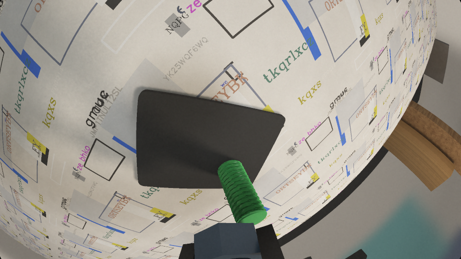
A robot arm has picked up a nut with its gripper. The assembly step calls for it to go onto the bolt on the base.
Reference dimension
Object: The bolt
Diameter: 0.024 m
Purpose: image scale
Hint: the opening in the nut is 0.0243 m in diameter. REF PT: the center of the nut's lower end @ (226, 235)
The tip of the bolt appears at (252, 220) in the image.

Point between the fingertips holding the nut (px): (228, 241)
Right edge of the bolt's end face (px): (266, 214)
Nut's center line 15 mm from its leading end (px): (230, 255)
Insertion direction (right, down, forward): [-0.30, -0.51, 0.80]
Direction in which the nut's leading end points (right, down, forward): [-0.15, -0.50, 0.86]
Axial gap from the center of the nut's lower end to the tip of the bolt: 5.1 mm
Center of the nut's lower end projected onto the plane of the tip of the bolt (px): (224, 229)
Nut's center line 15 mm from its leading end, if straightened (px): (233, 255)
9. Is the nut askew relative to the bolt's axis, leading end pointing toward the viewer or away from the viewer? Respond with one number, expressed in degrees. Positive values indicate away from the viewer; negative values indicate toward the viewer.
4
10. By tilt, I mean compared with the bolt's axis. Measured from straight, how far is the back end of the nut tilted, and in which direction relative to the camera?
4°, toward the camera
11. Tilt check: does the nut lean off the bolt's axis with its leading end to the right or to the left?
Right
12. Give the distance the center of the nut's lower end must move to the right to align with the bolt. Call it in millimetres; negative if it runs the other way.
20.3
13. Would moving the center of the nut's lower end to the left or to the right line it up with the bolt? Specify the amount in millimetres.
Right, 20.3 mm
